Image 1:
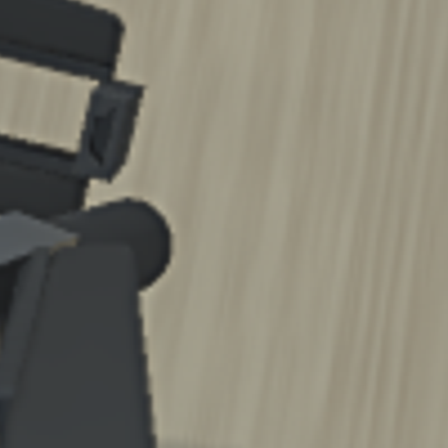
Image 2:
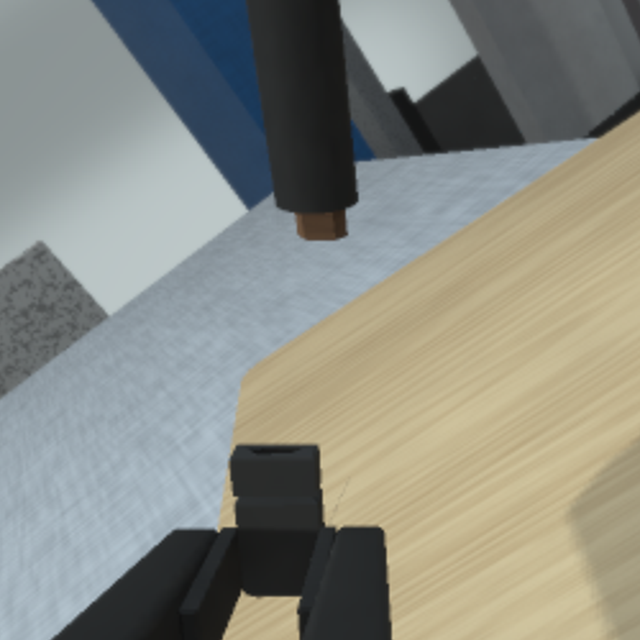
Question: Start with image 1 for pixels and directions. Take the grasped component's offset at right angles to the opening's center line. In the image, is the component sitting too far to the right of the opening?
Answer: Yes
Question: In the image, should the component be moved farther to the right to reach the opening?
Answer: No
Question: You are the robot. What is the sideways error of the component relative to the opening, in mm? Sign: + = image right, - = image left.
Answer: +8 mm
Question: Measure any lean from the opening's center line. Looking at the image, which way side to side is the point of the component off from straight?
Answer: Right
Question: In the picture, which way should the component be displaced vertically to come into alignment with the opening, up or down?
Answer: Up
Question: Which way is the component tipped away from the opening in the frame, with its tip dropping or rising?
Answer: dropping
